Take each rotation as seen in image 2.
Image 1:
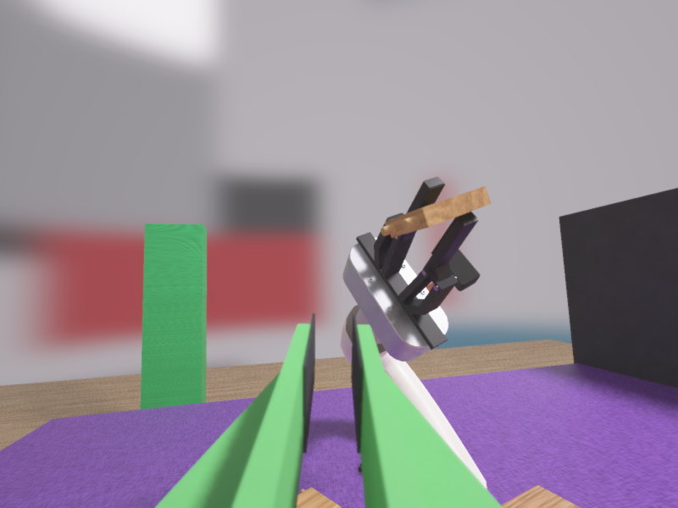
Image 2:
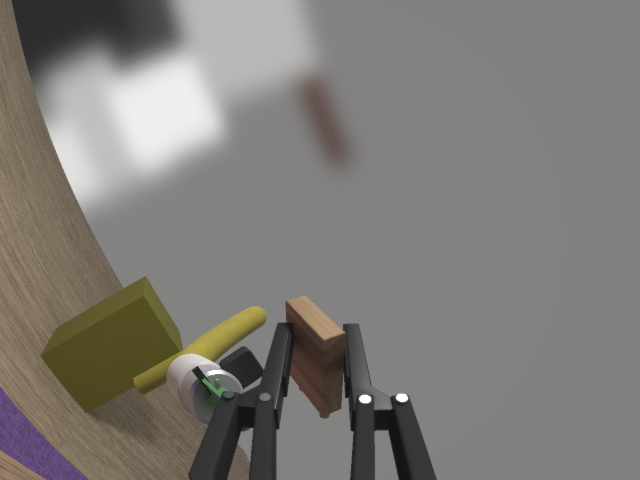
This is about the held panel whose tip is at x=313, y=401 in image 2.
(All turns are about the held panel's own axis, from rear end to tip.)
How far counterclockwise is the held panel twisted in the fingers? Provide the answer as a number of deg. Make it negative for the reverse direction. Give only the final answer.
31
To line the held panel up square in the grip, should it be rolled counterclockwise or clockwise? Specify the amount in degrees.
31° clockwise
